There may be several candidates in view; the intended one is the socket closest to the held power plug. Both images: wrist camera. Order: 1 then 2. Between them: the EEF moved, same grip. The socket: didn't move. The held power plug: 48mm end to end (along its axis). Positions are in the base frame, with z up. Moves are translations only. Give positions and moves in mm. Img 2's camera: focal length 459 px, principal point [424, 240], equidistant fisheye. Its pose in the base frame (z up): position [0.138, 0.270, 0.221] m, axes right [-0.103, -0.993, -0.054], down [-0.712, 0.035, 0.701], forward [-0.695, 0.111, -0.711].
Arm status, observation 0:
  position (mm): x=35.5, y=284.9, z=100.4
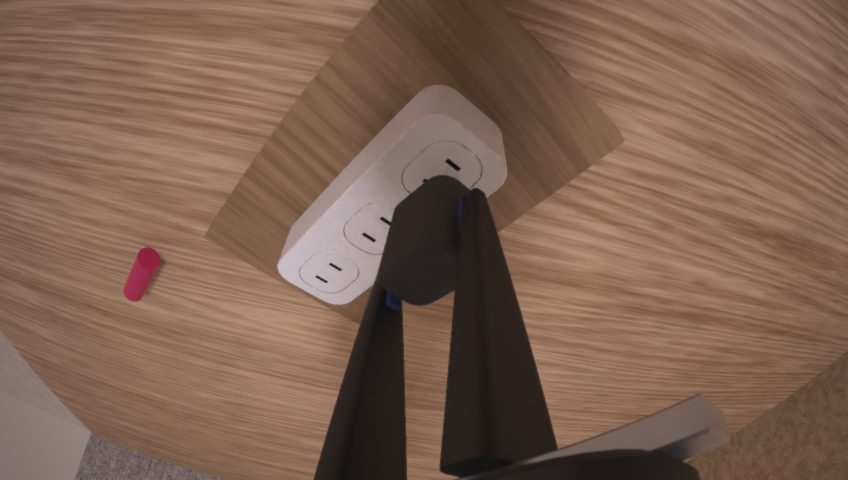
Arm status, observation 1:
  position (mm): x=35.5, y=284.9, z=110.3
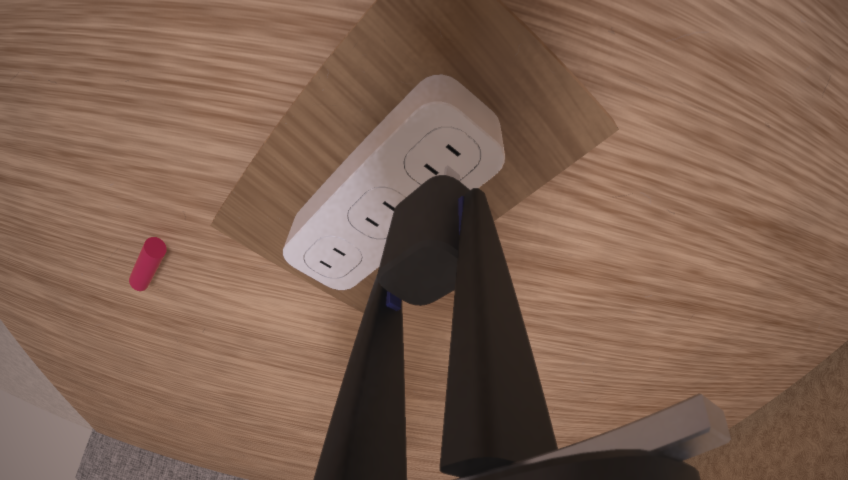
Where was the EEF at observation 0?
x=35.5, y=284.9, z=100.4
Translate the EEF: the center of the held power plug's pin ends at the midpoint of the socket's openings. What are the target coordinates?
x=35.4, y=284.8, z=97.1
